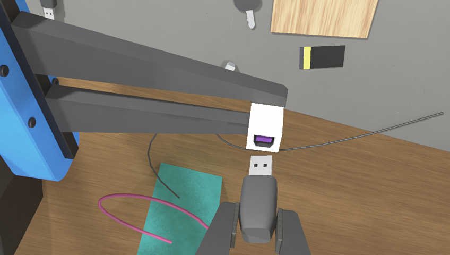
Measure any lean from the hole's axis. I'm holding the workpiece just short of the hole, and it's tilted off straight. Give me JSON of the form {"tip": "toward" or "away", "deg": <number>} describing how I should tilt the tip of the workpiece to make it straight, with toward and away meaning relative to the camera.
{"tip": "toward", "deg": 12}

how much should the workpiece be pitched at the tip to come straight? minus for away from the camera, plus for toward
+12°

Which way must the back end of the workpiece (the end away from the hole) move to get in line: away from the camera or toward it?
Away from the camera

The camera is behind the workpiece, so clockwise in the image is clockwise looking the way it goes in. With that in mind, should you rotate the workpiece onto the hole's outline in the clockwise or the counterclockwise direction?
Rotate it in the clockwise direction.

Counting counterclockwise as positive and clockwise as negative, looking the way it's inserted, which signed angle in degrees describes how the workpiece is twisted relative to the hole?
11°

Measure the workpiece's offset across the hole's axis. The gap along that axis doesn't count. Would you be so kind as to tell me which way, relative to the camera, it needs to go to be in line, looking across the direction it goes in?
Away from the camera
